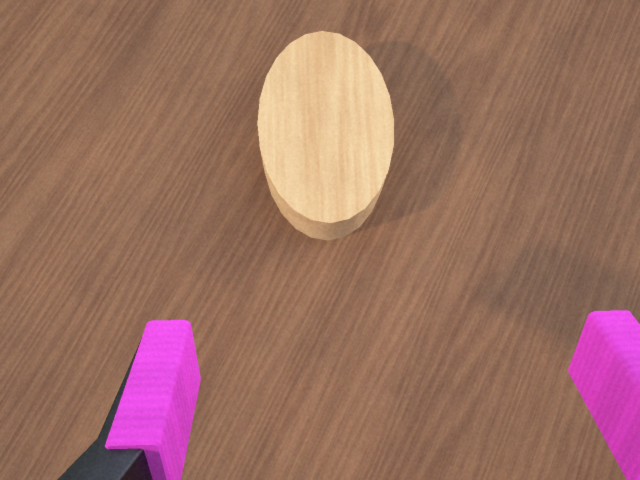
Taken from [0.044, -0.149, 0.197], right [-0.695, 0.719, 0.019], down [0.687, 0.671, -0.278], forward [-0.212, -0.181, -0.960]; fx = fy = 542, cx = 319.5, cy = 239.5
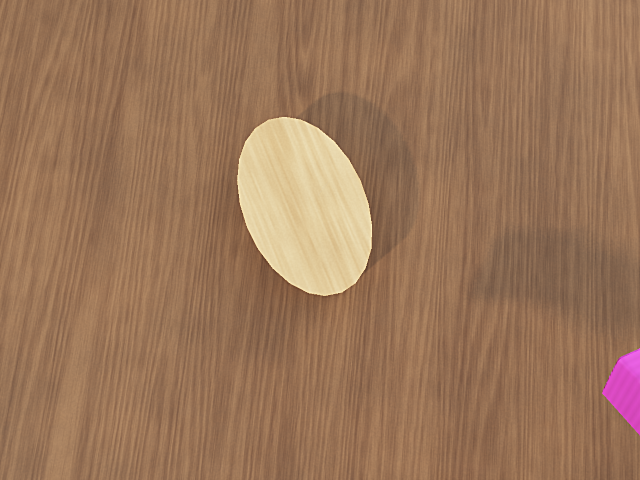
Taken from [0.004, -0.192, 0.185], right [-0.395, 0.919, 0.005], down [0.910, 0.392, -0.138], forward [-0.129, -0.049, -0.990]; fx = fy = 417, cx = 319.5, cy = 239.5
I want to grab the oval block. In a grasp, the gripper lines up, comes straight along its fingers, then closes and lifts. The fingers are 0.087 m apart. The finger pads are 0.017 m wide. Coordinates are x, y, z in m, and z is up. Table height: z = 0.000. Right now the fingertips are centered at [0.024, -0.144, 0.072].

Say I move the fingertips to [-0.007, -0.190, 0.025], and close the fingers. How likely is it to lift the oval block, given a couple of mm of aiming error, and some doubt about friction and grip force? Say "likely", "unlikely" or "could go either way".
unlikely

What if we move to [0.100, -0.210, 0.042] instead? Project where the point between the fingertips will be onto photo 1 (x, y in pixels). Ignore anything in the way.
[8, 388]

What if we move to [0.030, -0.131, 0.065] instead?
[409, 407]

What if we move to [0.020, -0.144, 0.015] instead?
[371, 354]

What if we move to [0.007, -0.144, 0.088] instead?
[454, 279]

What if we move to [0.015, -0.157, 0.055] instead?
[366, 292]

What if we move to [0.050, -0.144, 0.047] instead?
[308, 427]
